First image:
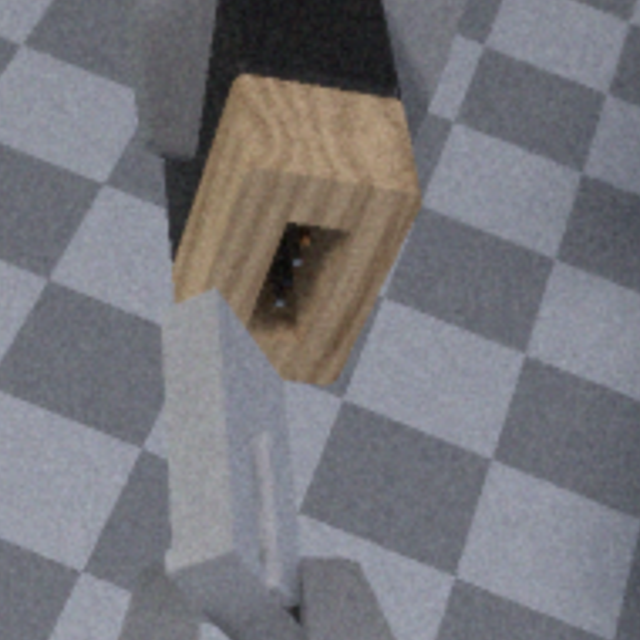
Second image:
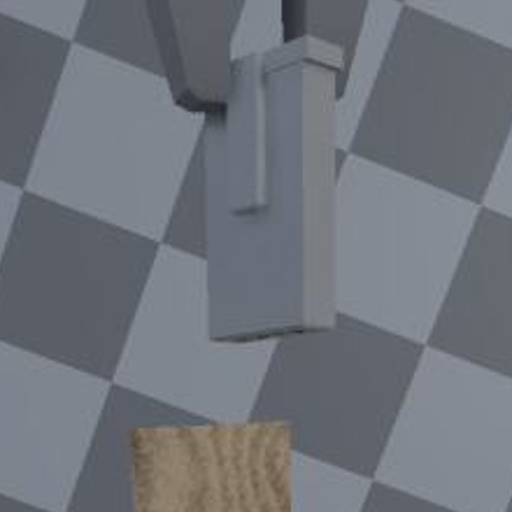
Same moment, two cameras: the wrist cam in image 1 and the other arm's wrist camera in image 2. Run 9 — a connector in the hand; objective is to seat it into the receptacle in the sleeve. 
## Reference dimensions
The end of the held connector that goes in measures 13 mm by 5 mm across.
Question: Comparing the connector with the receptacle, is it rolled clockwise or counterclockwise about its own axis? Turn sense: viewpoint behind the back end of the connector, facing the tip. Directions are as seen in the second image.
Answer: counterclockwise
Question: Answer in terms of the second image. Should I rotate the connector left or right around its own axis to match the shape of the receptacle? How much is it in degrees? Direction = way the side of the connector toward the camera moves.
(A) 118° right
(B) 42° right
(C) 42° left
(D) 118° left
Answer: C
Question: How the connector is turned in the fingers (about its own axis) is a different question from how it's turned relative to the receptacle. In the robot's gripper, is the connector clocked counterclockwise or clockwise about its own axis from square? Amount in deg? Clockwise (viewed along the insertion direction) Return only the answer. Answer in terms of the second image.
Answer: counterclockwise, 28°
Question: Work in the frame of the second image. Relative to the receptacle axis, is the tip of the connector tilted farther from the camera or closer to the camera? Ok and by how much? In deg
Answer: closer, 1°
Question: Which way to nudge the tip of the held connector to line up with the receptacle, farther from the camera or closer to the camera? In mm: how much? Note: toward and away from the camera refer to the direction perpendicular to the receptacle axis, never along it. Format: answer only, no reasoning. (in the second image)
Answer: 0.0 mm
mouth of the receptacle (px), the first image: (294, 285)
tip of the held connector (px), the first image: (224, 344)
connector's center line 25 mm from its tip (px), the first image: (241, 592)
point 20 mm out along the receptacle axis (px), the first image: (318, 461)
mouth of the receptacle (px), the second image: (202, 427)
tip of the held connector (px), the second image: (270, 335)
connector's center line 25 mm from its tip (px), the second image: (267, 80)
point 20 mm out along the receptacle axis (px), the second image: (196, 230)
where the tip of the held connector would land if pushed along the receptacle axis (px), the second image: (271, 423)
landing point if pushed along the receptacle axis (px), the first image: (216, 267)
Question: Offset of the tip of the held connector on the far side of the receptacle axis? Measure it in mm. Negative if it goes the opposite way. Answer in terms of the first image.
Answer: -3.4
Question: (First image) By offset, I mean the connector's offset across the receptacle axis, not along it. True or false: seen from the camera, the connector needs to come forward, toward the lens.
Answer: False
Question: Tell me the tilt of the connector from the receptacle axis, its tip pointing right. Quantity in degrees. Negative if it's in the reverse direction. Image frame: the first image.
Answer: 1
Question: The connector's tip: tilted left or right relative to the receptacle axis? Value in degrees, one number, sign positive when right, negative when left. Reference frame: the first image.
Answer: 1
